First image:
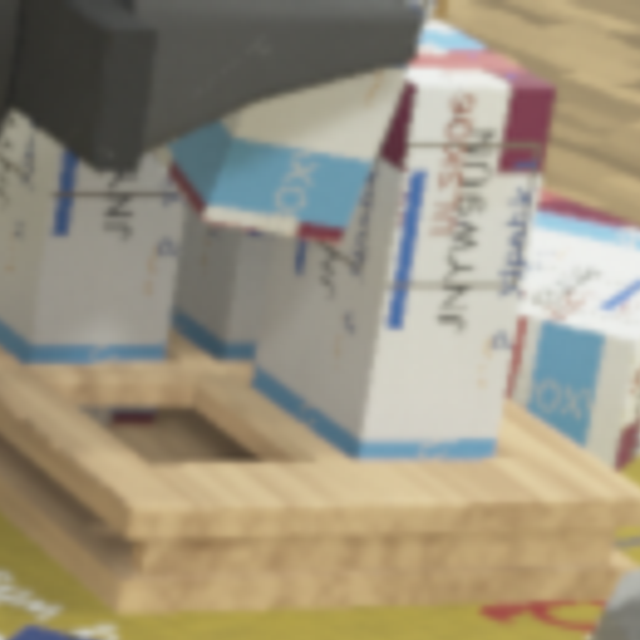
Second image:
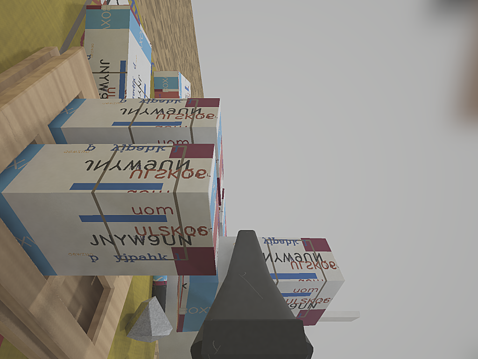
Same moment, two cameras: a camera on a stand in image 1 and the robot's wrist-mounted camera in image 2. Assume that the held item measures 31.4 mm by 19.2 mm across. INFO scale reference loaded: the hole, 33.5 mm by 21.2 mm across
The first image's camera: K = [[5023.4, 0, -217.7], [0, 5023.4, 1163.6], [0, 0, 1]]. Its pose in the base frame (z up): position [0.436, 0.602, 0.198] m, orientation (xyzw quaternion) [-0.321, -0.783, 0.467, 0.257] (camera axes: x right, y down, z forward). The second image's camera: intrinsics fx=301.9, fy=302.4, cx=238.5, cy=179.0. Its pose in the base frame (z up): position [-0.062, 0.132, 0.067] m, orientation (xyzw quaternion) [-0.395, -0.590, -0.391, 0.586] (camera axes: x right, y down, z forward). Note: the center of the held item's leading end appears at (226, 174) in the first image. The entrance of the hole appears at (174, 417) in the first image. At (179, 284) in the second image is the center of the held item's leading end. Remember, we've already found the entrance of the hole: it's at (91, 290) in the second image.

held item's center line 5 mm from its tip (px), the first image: (240, 137)
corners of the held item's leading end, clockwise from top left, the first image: (115, 105), (250, 128), (340, 244), (201, 221)
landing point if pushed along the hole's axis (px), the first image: (191, 417)
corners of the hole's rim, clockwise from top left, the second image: (87, 237), (113, 288), (94, 341), (59, 293)
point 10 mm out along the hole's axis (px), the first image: (185, 340)
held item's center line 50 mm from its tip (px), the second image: (306, 282)
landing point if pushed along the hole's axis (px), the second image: (93, 284)
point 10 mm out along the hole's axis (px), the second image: (119, 290)
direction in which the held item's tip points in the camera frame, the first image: [-0.29, 0.79, 0.53]
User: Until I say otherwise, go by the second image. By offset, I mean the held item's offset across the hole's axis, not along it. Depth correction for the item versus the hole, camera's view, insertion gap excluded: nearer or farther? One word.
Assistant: nearer
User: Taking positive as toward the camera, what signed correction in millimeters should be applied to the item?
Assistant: +1.2 mm
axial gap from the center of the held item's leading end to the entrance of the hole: 31.3 mm
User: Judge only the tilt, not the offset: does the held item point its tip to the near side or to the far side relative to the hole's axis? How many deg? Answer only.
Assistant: near side, 14°
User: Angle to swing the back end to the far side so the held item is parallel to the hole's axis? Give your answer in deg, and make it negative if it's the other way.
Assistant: -14
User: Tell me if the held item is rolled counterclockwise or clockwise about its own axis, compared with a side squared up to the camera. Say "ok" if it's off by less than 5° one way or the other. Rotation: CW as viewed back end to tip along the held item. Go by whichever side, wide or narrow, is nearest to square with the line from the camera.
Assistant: clockwise
